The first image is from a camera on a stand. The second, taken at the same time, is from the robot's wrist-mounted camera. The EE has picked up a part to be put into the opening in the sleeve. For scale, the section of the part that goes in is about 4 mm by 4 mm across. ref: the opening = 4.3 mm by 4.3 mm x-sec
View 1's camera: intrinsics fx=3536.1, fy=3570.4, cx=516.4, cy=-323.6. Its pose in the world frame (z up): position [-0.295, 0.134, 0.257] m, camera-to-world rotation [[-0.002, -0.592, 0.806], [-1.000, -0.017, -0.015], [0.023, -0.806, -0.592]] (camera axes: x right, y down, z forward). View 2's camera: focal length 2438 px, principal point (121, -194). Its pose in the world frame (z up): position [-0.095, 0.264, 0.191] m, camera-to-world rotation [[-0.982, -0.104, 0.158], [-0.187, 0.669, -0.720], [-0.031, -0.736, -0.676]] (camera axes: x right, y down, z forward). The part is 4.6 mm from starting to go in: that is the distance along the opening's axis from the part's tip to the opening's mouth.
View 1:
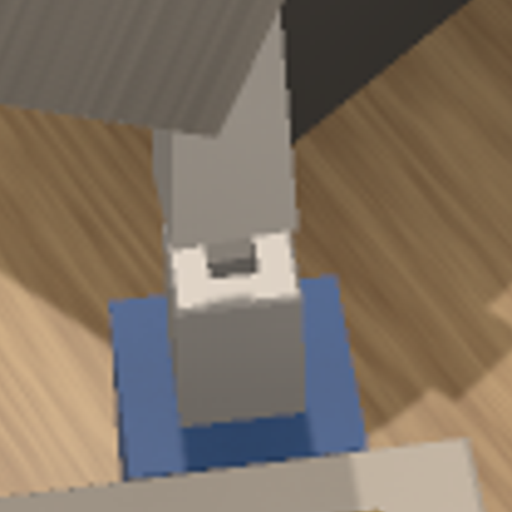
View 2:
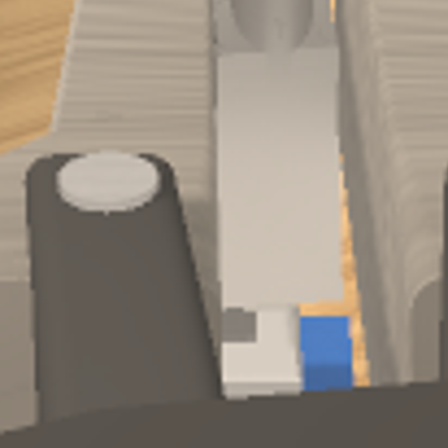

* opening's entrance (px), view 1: (231, 258)
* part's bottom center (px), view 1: (226, 244)
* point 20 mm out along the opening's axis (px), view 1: (225, 86)
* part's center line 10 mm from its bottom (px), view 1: (222, 158)
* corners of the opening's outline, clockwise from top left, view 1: (204, 243), (253, 237), (259, 273), (209, 279)
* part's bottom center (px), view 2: (266, 289)
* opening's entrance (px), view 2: (228, 318)
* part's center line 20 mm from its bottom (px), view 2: (269, 115)
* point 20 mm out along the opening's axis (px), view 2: (228, 151)
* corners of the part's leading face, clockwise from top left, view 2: (237, 269), (289, 265), (295, 309), (243, 312)
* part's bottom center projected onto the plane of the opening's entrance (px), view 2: (266, 325)
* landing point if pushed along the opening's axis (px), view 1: (227, 283)
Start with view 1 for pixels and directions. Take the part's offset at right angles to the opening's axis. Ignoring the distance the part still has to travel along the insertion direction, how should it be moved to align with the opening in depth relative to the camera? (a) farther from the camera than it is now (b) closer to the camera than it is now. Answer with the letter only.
a
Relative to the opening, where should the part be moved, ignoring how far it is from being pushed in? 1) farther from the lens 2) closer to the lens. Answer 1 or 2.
1
